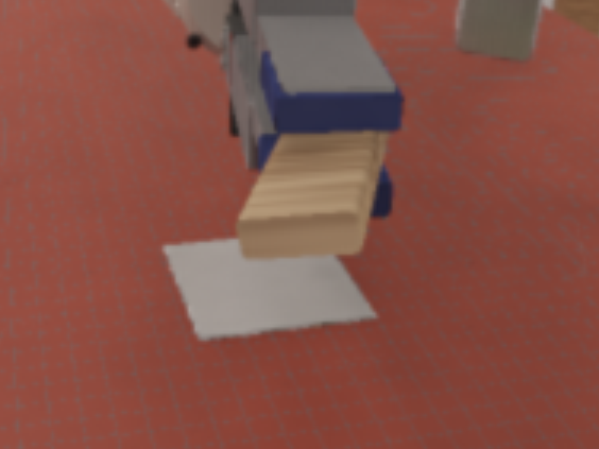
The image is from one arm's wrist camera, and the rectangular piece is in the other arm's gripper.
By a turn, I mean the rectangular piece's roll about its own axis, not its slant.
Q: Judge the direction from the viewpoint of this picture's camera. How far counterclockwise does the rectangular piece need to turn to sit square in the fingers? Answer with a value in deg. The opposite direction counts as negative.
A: -13

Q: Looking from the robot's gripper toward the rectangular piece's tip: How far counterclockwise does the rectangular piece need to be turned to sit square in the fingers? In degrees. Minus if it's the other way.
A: +13

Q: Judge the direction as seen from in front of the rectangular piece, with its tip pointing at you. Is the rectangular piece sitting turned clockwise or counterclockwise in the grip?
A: Counterclockwise
